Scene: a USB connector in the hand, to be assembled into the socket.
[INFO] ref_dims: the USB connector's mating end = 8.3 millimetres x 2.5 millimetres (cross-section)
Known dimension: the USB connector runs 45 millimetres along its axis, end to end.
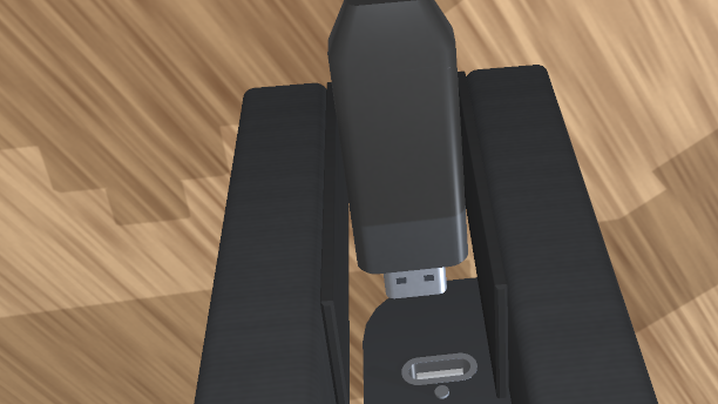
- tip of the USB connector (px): (416, 291)
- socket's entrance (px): (439, 369)
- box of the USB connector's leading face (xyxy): [386, 282, 446, 299]
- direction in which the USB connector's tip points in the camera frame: [0.06, 0.84, 0.54]
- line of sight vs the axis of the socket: 42°
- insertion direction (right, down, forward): [0.06, 0.84, 0.54]
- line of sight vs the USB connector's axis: 46°
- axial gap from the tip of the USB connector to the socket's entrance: 15 mm
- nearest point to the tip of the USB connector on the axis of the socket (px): (432, 293)
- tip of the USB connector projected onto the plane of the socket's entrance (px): (424, 366)
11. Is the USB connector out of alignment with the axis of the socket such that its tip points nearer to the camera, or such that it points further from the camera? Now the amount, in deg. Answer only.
0°
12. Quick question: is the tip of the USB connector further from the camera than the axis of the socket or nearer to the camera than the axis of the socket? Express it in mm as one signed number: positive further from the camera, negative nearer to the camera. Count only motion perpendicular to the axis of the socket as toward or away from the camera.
+1
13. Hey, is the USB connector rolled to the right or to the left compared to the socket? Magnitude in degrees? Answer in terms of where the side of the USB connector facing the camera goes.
0°
